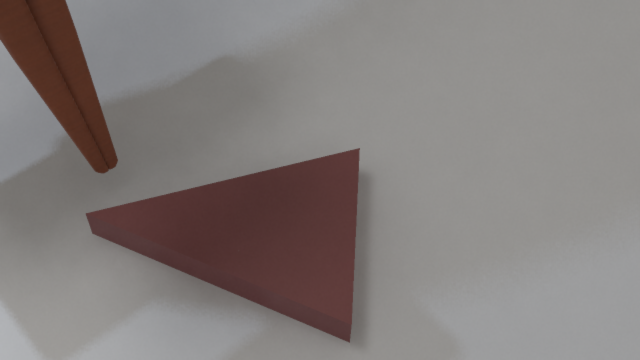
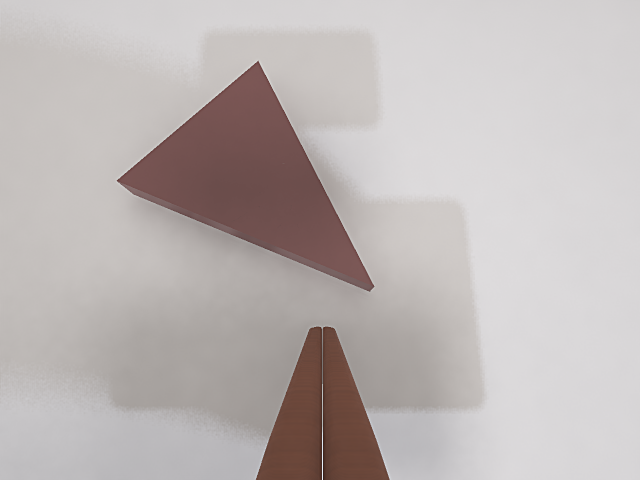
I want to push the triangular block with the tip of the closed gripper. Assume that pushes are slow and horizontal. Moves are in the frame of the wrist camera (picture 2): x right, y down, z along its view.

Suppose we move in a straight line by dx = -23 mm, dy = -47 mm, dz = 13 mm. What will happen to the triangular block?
It slides, and turns counterclockwise by about 15° (seen from above).
